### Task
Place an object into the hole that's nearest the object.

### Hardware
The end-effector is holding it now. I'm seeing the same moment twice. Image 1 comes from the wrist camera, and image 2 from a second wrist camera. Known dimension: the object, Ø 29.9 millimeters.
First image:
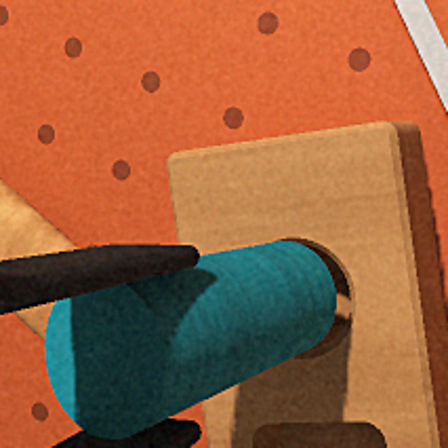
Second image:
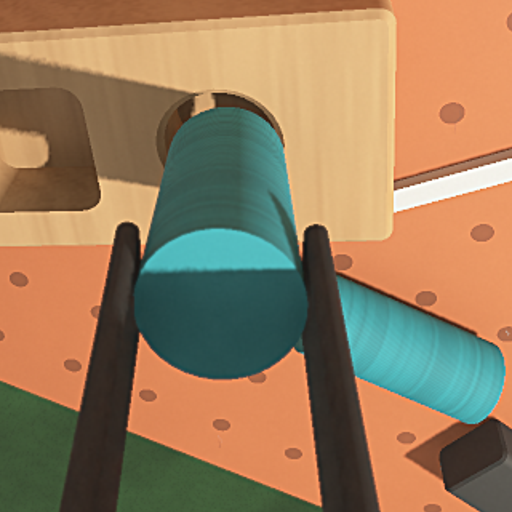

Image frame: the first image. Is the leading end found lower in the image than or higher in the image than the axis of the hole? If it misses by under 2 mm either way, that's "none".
Higher

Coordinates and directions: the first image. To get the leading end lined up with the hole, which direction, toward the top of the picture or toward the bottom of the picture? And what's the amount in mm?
2.4 mm down

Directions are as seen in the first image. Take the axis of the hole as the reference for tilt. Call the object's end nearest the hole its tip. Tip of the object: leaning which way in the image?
Right

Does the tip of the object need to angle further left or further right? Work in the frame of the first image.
Further left

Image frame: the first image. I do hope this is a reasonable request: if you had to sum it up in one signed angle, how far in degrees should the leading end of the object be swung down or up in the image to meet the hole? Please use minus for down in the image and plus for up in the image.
+3°

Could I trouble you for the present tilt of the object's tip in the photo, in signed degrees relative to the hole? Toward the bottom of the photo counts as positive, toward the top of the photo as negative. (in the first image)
+3°
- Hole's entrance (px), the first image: [296, 298]
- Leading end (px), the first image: [286, 296]
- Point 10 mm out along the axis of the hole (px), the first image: [284, 307]
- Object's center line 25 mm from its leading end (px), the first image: [232, 314]
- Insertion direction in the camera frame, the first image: [0.28, -0.08, 0.96]
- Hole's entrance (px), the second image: [219, 146]
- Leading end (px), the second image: [226, 162]
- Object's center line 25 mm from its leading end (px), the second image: [224, 204]
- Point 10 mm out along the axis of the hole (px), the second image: [215, 167]
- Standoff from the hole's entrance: 7.7 mm
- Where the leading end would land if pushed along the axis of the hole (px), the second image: [228, 146]
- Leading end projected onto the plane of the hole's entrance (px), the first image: [295, 289]
